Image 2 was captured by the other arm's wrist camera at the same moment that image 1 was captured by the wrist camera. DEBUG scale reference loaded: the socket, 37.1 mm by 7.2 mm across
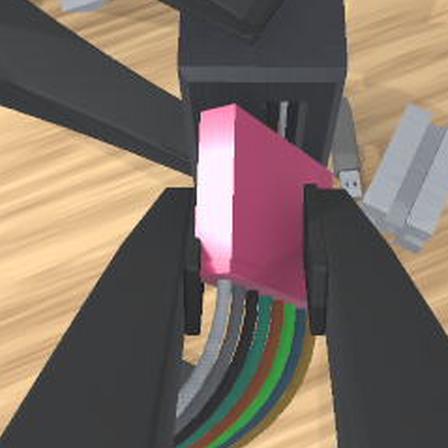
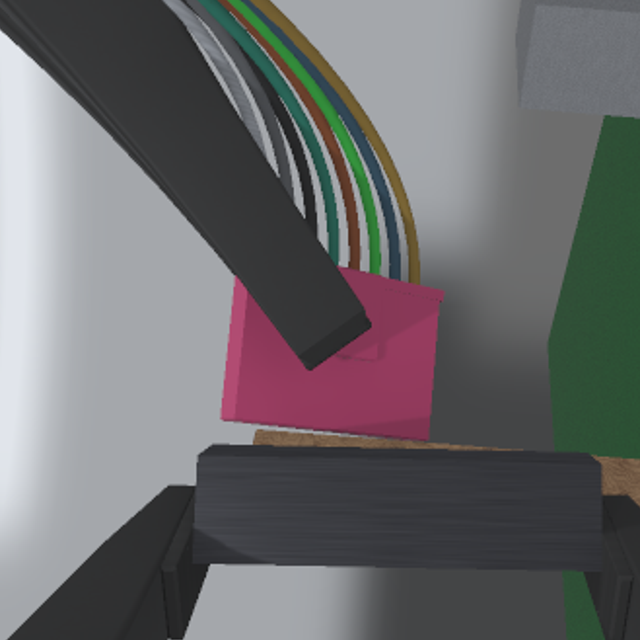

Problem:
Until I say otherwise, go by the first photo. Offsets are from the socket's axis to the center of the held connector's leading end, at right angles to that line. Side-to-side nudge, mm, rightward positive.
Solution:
2 mm
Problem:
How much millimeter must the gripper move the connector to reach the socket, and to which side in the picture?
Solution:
2 mm to the right
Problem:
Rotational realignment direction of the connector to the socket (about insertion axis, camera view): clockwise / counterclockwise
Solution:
clockwise
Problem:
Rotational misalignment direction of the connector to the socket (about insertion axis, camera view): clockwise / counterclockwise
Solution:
counterclockwise
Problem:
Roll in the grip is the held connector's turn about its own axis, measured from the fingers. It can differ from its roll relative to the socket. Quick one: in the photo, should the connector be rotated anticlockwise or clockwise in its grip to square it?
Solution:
It should be rotated clockwise in its grip.
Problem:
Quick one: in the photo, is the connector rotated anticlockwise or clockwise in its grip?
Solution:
It's rotated anticlockwise in its grip.
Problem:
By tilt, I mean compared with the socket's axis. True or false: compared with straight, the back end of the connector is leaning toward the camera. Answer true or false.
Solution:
false
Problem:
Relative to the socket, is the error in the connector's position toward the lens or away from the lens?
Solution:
Toward the lens
